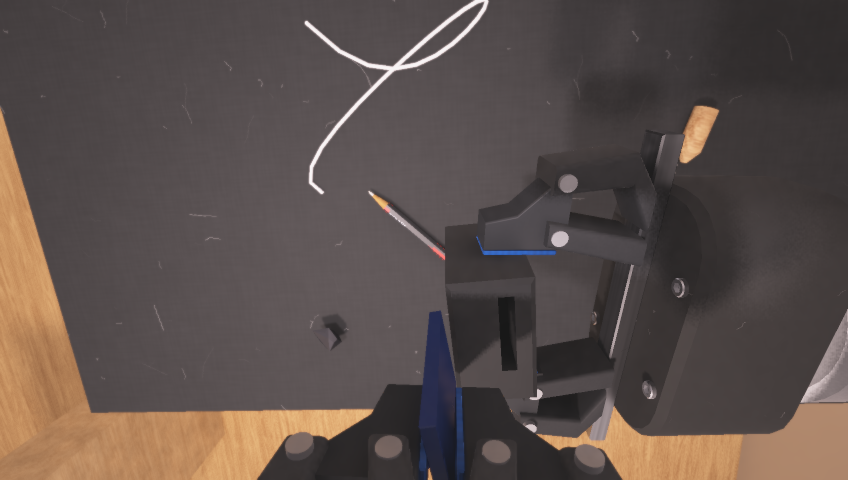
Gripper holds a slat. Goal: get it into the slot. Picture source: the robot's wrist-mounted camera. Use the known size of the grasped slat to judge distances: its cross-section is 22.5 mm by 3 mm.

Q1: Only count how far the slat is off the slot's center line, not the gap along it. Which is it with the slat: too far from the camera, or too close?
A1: Too far from the camera, 1 mm.

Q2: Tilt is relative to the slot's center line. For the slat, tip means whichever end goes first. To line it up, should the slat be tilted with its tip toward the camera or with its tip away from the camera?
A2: Tilt it 4.3° with its tip toward the camera.

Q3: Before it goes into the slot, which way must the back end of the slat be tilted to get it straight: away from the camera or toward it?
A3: The back end must be tilted 4.3° away from the camera.

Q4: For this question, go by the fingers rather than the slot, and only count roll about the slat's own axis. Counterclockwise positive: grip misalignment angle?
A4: +11.5°

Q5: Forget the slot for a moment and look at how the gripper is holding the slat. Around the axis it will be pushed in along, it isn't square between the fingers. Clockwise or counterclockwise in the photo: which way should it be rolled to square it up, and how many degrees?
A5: clockwise, 11.5 degrees

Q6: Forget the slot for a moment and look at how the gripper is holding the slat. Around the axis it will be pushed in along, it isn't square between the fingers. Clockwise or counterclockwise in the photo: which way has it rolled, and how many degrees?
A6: counterclockwise, 11.5 degrees

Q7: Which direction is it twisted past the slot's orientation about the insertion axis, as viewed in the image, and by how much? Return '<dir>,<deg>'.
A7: counterclockwise,4.6

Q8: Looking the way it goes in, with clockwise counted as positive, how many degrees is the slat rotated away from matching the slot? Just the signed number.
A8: -4.6

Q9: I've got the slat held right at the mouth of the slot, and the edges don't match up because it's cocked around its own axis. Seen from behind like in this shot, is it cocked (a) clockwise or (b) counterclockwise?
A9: b

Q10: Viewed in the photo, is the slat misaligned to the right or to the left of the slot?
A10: Left

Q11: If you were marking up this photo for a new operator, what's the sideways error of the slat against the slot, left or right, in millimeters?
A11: Left, 17 mm
